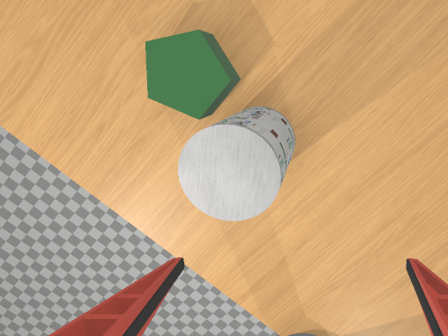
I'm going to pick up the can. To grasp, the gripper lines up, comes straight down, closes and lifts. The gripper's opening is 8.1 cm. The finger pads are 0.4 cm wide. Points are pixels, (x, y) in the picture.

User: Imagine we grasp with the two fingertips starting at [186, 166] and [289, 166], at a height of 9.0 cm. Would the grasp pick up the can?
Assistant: Yes
